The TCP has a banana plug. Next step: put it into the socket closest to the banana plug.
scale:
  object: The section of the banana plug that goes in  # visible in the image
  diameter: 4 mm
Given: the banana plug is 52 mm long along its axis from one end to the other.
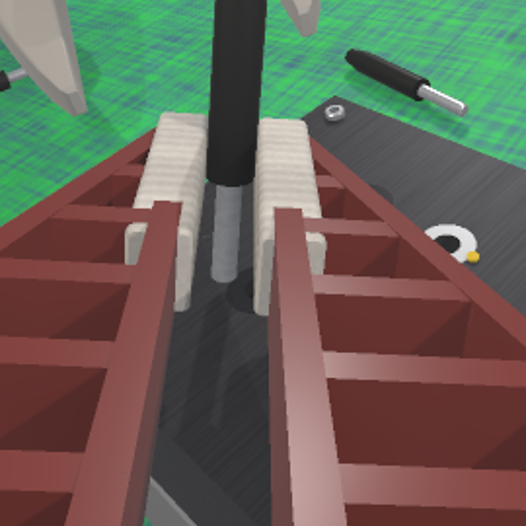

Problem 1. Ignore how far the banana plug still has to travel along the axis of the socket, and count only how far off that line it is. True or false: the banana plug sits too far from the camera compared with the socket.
True

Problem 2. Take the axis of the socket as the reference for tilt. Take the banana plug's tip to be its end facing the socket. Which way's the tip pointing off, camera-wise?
Toward the camera.

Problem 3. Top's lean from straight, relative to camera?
9° away from the camera.

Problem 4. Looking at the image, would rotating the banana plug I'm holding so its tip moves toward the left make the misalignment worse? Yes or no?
Yes

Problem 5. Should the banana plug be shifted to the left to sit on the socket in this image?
No
